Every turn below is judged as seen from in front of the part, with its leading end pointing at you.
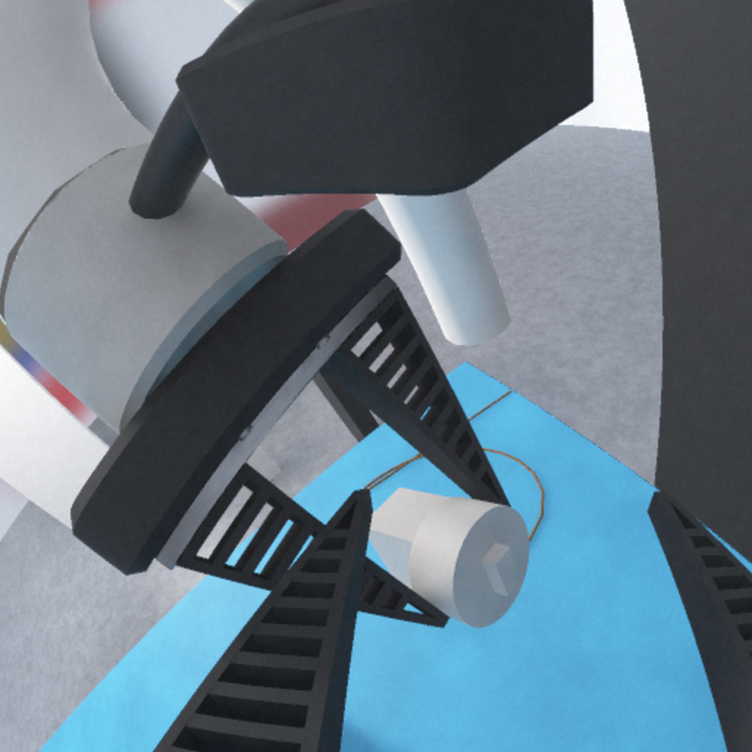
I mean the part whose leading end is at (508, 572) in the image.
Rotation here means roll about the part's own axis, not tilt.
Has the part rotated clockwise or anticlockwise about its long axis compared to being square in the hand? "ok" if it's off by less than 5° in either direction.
clockwise
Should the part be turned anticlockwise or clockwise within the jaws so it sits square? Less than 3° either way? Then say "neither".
anticlockwise
